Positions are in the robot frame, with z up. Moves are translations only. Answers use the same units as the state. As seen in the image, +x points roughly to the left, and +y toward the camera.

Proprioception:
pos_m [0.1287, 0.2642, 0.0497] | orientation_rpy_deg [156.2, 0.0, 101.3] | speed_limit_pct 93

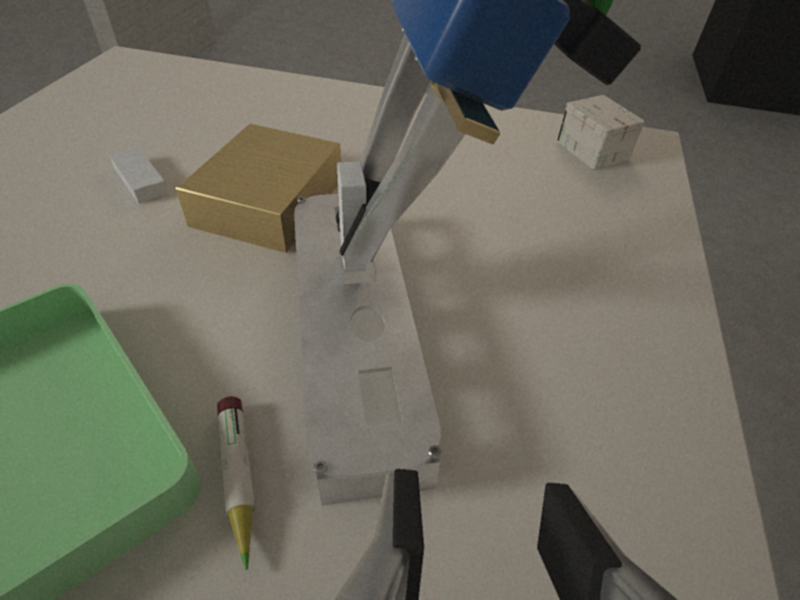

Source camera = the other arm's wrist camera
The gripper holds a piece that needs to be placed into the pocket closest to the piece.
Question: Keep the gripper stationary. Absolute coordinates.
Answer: [0.1287, 0.2642, 0.0497]
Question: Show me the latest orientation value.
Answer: [156.2, 0.0, 101.3]
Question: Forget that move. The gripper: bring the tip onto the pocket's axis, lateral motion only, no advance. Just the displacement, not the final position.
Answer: [-0.0028, 0.0025, 0.0000]
